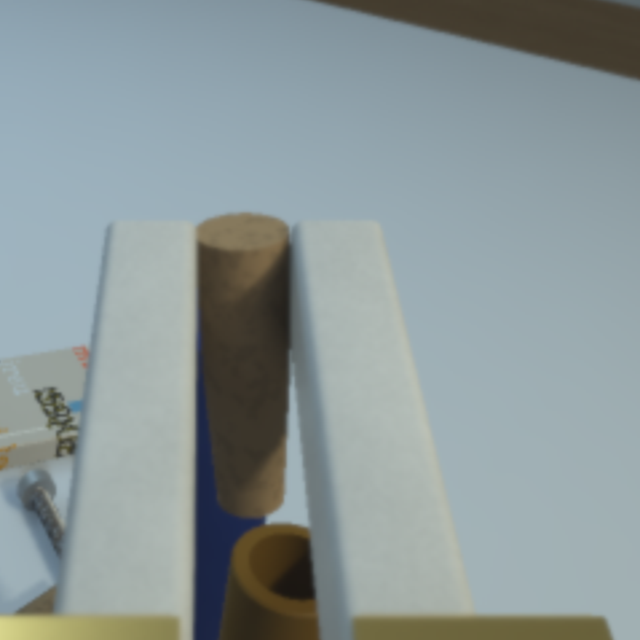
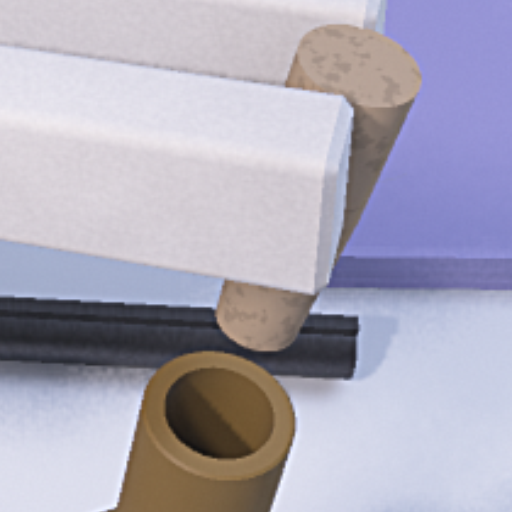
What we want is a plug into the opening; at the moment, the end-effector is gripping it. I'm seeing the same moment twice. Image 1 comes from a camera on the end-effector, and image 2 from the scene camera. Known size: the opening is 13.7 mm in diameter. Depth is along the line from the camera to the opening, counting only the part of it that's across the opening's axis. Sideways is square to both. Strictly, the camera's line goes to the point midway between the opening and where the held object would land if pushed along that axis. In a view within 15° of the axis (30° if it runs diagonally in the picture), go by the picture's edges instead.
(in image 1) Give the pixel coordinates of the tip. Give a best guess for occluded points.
[250, 496]

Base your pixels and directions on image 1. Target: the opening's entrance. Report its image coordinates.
[293, 565]

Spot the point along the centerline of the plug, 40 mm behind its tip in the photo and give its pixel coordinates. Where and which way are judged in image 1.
[242, 245]

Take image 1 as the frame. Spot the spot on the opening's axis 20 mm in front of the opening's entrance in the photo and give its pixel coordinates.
[311, 450]

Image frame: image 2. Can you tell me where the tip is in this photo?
[256, 320]

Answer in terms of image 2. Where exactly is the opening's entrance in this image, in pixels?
[219, 412]

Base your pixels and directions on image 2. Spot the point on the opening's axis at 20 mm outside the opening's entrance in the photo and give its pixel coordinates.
[245, 318]

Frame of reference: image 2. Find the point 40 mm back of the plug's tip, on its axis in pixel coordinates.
[353, 79]

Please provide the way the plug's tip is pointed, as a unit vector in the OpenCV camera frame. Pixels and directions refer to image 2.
[-0.13, 0.74, 0.66]

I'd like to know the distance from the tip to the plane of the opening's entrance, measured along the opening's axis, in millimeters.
10 mm

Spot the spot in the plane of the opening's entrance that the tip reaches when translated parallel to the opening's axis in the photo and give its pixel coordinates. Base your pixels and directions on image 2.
[243, 367]

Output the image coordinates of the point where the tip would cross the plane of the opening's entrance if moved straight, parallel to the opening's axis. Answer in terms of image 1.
[242, 553]

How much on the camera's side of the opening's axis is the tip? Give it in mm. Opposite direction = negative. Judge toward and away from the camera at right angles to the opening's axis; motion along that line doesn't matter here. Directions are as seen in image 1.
0

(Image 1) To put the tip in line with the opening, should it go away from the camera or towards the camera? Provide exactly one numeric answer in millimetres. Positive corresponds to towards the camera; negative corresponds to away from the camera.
0

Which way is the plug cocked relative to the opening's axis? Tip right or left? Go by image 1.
Right

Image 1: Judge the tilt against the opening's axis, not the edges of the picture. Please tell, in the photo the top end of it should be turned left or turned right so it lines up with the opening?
right

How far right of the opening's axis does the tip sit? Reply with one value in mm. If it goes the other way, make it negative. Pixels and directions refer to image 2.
1

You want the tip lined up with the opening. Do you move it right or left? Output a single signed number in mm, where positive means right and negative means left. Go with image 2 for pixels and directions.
-1

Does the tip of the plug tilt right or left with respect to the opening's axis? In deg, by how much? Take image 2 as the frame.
Left, 4°

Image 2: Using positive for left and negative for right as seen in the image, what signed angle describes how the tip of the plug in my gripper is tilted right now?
4°
